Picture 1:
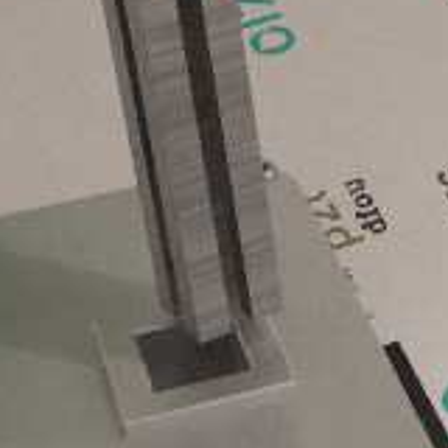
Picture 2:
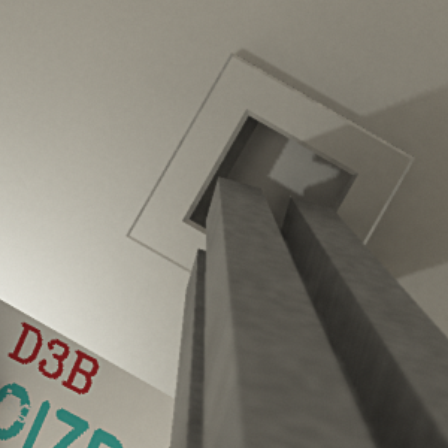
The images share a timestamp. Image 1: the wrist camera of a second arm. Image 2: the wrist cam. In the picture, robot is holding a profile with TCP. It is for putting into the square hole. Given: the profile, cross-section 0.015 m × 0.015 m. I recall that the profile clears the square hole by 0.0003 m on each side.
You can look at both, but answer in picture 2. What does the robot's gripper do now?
Tilt the profile's rear end 7° left and 3° up in the image, pivoting on its tip. Turn it 14° clockwise, as seen from its rear end. Move the profile 1.0 mm right and 6.4 mm up in the image. Then push it straight in.
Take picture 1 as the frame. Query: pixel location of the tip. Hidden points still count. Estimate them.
[221, 307]
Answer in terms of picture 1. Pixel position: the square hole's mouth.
[191, 349]
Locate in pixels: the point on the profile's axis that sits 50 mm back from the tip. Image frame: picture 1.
[172, 19]
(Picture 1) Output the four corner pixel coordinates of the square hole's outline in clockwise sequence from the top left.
[134, 332], [227, 309], [251, 367], [154, 391]
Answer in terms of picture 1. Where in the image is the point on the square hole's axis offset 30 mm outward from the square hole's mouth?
[167, 196]
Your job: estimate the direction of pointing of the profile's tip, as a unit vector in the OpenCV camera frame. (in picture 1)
[0.09, 0.87, 0.49]
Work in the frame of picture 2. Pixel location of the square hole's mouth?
[270, 197]
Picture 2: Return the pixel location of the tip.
[259, 249]
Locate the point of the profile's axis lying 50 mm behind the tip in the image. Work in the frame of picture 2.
[279, 319]
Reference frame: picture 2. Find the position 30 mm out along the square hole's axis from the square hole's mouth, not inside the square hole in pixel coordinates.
[250, 205]
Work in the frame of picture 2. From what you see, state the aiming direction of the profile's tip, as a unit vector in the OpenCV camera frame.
[-0.13, -0.06, 0.99]
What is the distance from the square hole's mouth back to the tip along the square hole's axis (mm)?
5.0 mm
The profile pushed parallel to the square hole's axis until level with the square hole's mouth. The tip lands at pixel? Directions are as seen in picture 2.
[262, 246]
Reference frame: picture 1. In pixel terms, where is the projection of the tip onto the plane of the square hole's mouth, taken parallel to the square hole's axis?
[225, 331]
